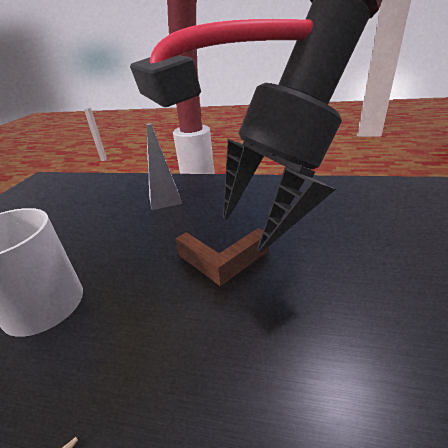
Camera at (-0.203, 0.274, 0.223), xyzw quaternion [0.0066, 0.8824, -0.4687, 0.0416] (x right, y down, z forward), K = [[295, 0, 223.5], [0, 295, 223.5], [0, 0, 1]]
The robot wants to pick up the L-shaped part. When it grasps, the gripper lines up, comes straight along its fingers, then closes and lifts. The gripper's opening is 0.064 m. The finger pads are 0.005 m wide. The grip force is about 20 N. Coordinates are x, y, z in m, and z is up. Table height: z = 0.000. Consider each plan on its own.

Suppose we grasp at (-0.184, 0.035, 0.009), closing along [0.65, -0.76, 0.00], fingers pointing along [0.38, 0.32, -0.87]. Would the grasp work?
Yes.

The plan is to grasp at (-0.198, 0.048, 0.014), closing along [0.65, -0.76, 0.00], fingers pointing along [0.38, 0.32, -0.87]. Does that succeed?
Yes.

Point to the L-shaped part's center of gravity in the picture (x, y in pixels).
(221, 255)
